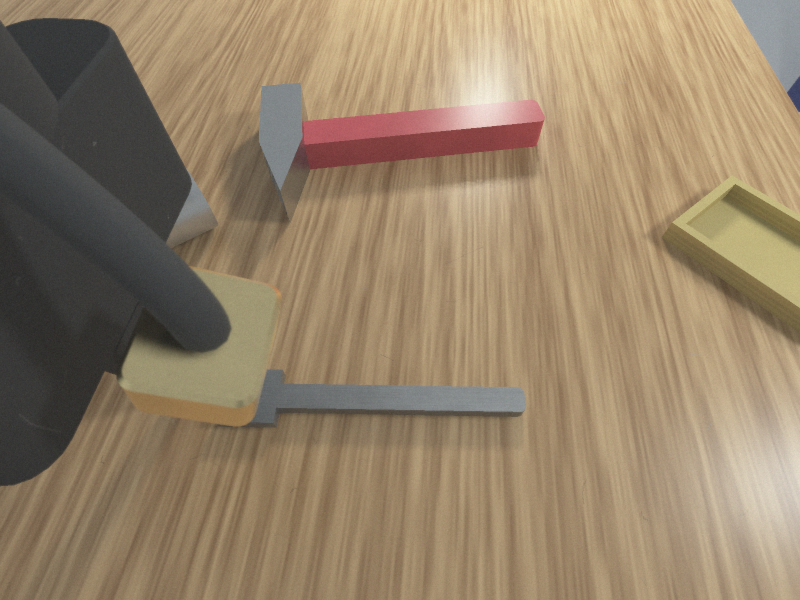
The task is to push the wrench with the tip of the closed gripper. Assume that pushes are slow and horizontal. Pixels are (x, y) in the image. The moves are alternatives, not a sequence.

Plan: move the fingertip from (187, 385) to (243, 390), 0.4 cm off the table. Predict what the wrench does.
It slides along with almost no turn.

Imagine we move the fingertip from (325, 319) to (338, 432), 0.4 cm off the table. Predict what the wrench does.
It slides, and turns counterclockwise by about 20° (seen from above).

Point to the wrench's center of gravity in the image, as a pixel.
(358, 399)

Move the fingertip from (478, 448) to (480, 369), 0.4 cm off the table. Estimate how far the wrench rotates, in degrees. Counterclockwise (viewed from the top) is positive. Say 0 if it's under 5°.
17

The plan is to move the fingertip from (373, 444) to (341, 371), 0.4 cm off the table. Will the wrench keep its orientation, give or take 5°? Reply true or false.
true

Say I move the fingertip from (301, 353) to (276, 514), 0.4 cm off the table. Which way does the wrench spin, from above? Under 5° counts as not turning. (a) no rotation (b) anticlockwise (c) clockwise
b

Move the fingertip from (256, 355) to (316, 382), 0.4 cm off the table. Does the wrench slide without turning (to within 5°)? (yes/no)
yes

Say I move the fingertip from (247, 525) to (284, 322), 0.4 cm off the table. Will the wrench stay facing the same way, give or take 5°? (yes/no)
no

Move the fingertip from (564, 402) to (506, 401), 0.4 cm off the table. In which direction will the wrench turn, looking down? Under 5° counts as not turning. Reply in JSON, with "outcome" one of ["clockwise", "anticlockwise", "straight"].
{"outcome": "straight"}

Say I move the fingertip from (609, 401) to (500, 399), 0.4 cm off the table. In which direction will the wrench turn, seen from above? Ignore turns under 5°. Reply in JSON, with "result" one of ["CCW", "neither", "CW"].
{"result": "neither"}

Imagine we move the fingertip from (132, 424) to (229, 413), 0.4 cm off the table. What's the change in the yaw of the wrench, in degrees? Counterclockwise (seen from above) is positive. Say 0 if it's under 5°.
0
